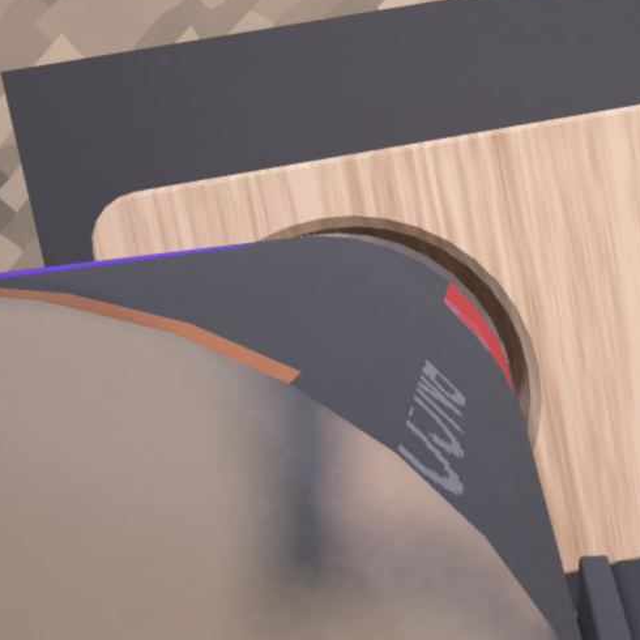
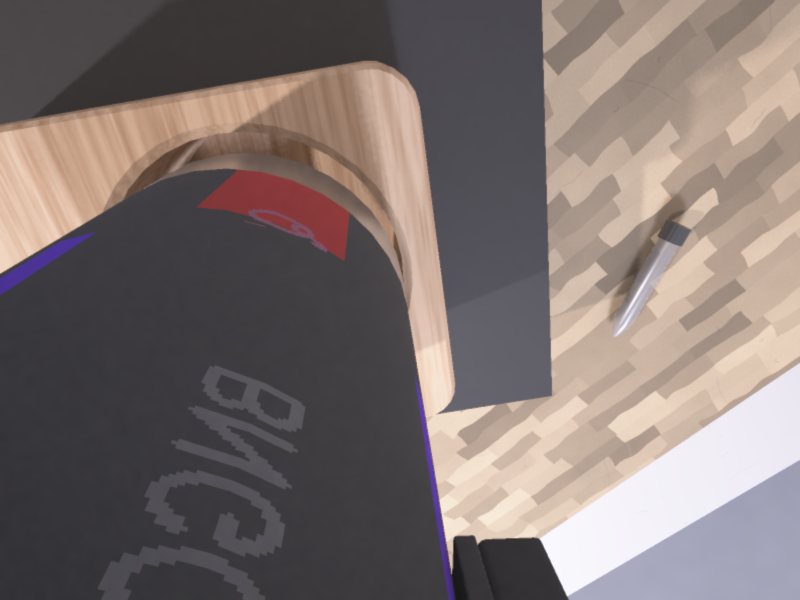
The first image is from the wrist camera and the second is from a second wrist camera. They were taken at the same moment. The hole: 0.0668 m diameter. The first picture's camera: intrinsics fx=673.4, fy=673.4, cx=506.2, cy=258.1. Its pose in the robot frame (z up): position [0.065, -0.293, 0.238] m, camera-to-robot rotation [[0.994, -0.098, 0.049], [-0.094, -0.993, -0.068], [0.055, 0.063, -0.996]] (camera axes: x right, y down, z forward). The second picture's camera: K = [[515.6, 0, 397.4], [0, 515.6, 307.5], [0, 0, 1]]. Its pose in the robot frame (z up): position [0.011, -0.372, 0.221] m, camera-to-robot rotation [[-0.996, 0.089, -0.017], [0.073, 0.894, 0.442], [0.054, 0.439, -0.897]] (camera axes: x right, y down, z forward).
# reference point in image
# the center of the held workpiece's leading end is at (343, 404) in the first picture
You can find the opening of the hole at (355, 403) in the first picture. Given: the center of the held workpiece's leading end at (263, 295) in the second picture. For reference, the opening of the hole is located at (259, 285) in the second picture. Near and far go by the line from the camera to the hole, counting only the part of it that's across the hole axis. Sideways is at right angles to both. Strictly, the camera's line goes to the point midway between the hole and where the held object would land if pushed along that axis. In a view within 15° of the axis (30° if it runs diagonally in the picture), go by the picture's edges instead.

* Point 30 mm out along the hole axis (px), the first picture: (320, 460)
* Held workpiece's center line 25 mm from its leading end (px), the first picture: (310, 451)
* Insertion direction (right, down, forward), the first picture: [-0.05, -0.06, 1.00]
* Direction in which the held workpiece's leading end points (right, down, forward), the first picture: [-0.05, -0.06, 1.00]
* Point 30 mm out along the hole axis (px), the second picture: (227, 352)
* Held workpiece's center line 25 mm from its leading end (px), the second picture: (239, 353)
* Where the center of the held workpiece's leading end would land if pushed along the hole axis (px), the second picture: (266, 288)
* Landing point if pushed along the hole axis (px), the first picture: (346, 398)
